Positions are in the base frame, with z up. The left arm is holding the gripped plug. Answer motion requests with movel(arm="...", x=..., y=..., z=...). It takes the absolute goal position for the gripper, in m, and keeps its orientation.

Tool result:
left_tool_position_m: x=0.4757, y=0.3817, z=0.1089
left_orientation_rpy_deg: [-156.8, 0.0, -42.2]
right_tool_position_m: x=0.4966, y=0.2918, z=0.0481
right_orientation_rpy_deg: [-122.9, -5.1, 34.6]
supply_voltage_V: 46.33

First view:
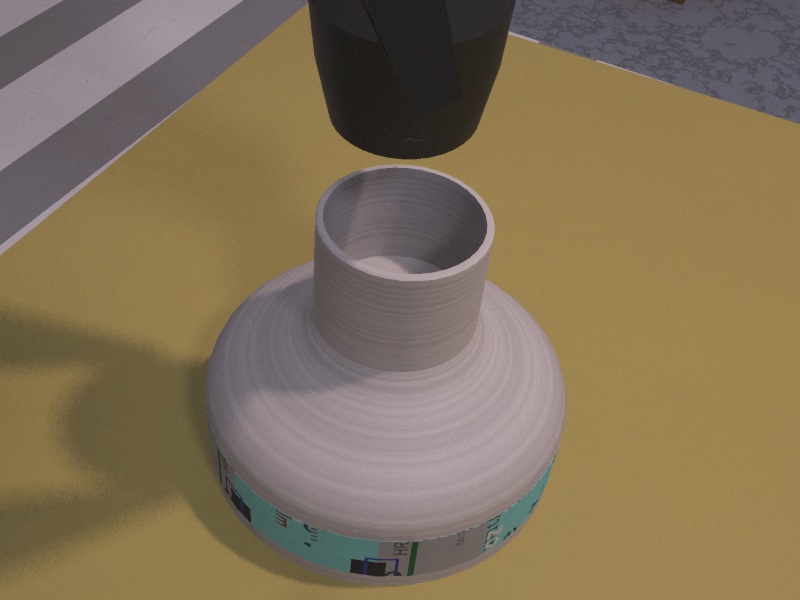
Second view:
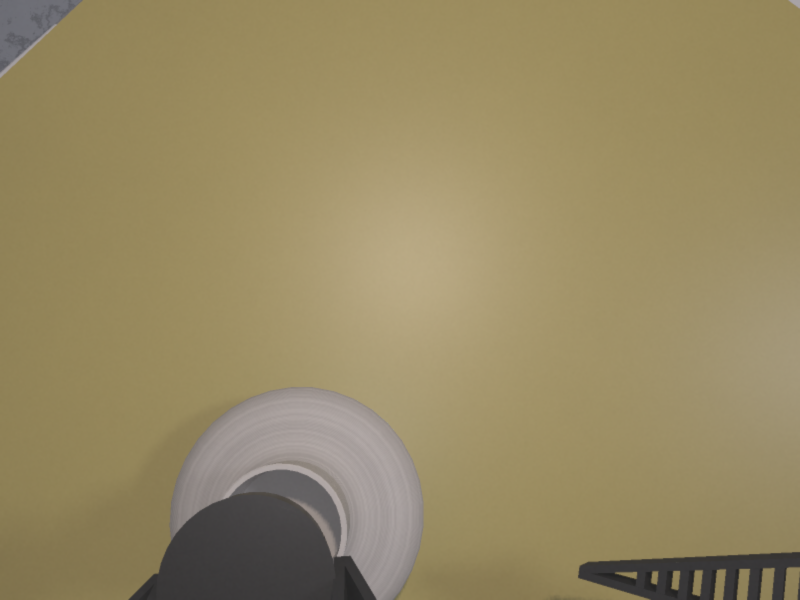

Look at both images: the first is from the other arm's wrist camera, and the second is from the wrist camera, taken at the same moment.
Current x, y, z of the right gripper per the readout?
x=0.4966, y=0.2918, z=0.0481

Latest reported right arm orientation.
[-122.9, -5.1, 34.6]

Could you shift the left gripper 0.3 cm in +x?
movel(arm="left", x=0.4787, y=0.3817, z=0.1089)
